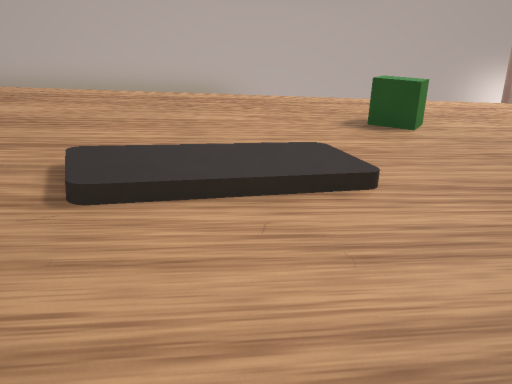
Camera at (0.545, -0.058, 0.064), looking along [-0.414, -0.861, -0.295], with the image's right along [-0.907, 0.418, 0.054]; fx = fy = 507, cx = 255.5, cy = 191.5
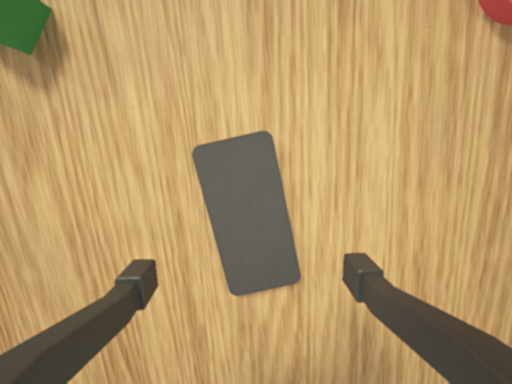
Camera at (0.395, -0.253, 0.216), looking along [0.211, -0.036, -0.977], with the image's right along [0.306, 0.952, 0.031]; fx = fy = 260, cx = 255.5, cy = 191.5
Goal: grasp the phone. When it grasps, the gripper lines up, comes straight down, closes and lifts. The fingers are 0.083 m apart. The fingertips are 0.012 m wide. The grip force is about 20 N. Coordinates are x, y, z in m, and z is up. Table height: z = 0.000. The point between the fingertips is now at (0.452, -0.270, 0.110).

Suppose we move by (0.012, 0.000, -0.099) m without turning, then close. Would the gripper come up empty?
Yes

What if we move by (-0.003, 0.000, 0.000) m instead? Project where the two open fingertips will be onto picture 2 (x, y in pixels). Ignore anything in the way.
(155, 267) and (340, 261)

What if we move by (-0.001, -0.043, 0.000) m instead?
(68, 299) and (252, 293)

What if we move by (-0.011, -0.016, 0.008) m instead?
(104, 270) and (305, 264)

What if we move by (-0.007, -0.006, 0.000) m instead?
(139, 264) and (326, 258)

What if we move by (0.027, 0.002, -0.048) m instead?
(202, 269) and (329, 265)

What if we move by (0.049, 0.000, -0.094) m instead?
(218, 265) and (316, 262)

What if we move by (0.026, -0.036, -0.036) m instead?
(138, 297) and (275, 292)
